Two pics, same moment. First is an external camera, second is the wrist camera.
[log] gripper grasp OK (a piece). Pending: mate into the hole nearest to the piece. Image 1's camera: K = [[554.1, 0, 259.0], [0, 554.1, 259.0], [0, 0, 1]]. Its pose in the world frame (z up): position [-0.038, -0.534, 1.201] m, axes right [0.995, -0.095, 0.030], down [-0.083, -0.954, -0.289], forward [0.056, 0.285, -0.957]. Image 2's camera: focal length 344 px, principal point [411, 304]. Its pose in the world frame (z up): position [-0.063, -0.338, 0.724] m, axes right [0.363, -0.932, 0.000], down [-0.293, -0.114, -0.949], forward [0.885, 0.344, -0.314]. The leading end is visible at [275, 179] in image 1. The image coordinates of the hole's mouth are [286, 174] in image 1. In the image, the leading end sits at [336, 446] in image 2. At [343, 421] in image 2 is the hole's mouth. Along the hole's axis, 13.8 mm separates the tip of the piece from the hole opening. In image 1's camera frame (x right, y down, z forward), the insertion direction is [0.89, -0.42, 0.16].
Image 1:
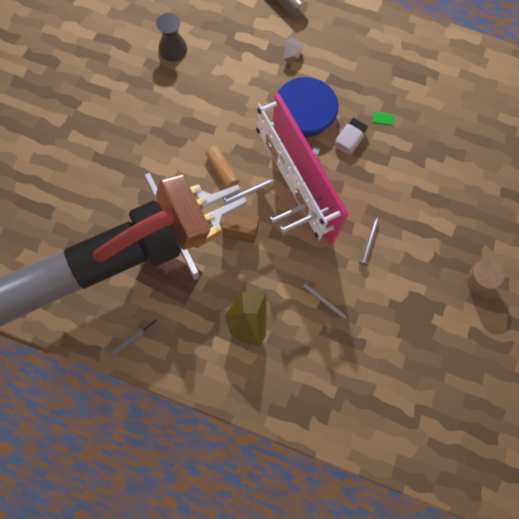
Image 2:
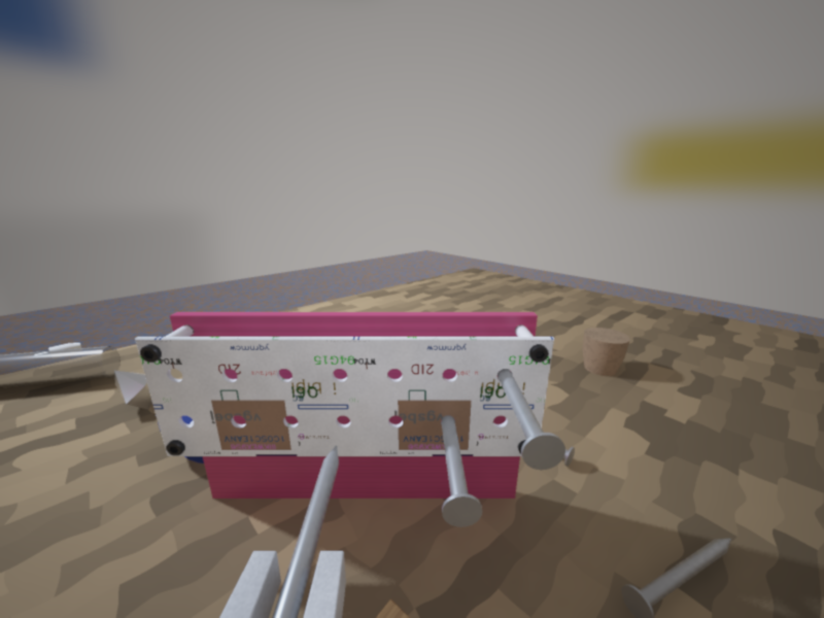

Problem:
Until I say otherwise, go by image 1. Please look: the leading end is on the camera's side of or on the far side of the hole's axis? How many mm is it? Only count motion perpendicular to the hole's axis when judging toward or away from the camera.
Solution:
Far side, 0.1 mm
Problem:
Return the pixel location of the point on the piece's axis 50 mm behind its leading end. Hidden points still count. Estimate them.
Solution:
[235, 197]
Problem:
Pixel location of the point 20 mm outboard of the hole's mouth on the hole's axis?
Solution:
[271, 181]
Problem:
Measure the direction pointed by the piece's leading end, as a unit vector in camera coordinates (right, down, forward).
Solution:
[0.89, -0.42, 0.15]
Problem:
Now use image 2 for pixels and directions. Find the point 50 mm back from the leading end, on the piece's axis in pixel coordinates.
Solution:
[289, 603]
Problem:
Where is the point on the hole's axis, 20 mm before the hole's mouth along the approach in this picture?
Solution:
[332, 458]
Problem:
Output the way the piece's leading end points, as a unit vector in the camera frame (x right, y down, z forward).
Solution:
[0.00, -0.32, 0.95]
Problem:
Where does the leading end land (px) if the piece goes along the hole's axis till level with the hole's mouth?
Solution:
[343, 421]
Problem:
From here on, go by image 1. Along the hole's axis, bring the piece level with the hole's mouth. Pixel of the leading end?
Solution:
[286, 174]
